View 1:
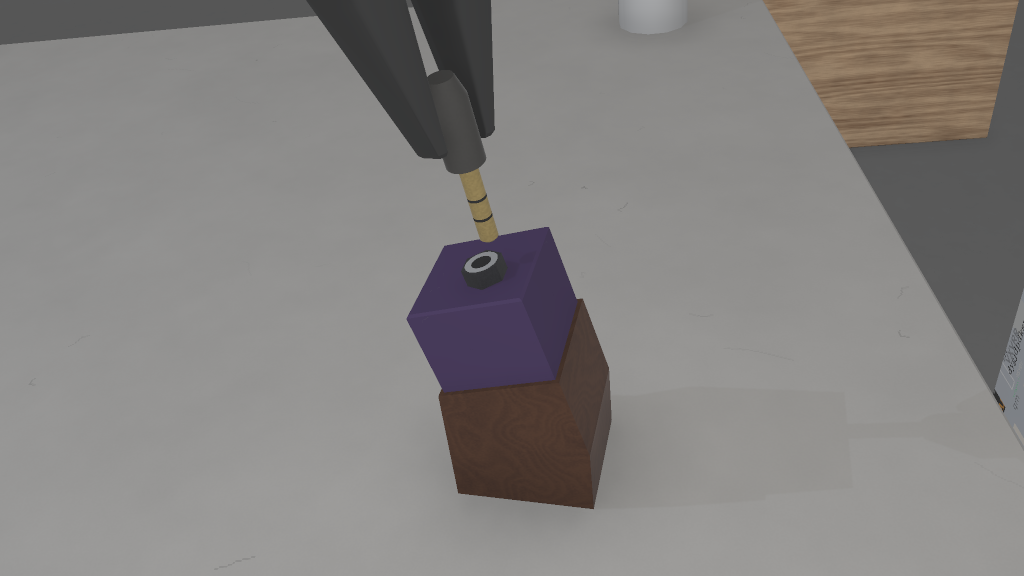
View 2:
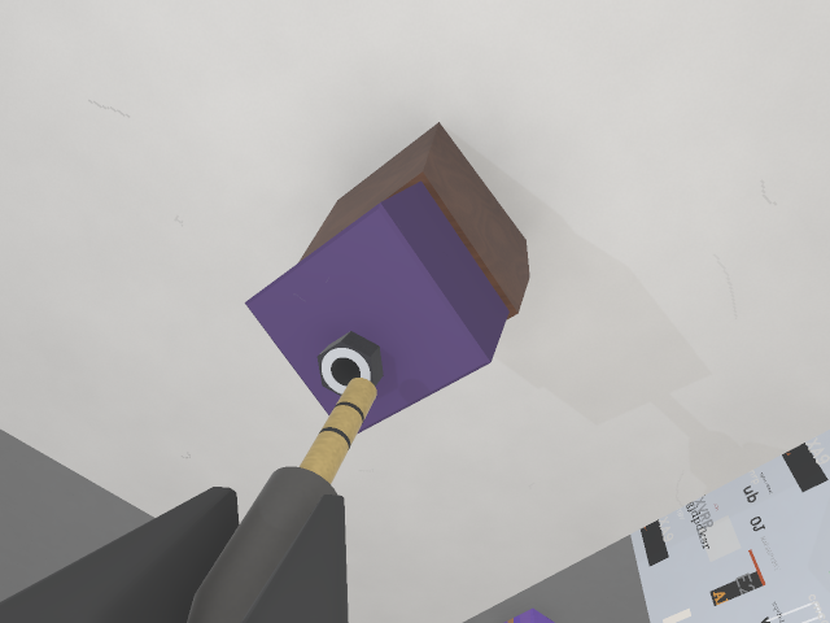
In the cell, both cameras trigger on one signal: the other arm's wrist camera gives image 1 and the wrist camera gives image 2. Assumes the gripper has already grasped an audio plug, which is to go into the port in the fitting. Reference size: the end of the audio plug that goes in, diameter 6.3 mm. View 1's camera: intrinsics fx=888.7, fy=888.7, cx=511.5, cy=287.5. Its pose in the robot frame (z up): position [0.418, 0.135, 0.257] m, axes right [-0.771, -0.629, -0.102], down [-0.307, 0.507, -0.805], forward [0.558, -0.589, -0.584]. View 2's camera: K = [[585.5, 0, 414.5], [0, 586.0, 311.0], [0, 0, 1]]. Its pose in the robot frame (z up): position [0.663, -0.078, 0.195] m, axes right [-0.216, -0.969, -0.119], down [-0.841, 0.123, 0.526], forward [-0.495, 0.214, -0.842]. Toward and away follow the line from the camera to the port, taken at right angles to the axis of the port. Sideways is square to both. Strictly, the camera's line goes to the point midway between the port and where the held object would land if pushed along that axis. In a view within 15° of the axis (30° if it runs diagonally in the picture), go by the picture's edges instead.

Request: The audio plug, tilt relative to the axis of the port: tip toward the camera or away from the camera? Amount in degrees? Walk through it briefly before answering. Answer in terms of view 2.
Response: If it were straight, the audio plug would be seen about 34° from end-on
It's seen about 43° from end-on
Its rear end leans 43 - 34 = 9° away from the camera, so its tip points toward the camera
Answer: Toward, 9°
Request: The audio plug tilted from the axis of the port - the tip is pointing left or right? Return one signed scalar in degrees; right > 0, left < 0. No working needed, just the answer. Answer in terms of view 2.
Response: -6
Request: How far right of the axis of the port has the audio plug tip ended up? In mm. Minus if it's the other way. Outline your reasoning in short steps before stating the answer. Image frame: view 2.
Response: Tip at [364, 387], port at [345, 371]
Gap along the axis ≈ 5.4 mm
Pushed straight in, it lands at [372, 375]
Its miss has a component of 23.4 px right
Scale that way ≈ 4.56 px/mm
Offset = 23.4 / 4.56 = 5.1 mm
Answer: 5.1
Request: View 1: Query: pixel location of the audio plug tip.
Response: [489, 238]
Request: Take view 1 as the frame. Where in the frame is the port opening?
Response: [481, 262]
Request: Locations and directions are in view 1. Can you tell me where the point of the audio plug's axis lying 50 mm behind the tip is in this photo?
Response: [448, 104]
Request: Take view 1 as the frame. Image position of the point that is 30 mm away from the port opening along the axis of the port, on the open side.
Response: [446, 183]
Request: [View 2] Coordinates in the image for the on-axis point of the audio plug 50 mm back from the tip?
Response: [243, 603]
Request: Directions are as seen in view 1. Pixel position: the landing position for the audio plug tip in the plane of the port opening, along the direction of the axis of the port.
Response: [495, 251]
